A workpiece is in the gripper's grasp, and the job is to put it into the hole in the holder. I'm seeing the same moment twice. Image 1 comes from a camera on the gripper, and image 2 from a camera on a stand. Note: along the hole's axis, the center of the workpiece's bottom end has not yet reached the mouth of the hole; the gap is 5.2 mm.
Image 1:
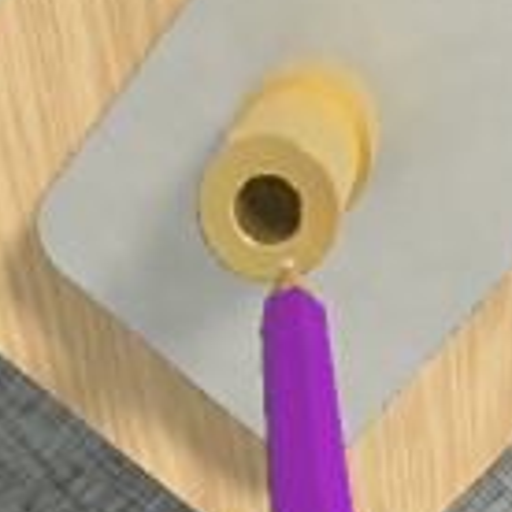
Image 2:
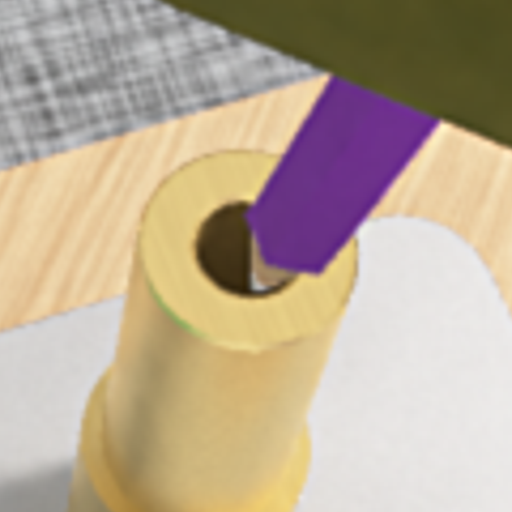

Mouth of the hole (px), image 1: (268, 210)
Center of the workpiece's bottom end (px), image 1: (287, 261)
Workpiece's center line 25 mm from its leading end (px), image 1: (294, 341)
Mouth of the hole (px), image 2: (248, 246)
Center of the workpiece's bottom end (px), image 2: (258, 285)
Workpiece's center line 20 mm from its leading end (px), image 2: (304, 219)
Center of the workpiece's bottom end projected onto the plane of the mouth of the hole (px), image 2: (250, 311)
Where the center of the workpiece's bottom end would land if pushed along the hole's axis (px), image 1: (291, 252)
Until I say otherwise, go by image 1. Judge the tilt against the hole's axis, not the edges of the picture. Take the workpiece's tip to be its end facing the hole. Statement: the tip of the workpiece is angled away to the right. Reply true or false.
false
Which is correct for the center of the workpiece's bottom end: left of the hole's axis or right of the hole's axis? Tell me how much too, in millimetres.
2.8 mm right
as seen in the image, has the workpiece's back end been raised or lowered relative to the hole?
it's been lowered.
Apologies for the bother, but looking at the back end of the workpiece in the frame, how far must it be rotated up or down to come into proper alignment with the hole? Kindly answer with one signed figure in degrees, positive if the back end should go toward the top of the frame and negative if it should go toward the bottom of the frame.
+8°
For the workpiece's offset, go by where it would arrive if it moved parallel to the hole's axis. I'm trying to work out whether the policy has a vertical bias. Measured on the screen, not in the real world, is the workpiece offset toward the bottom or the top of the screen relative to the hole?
Bottom
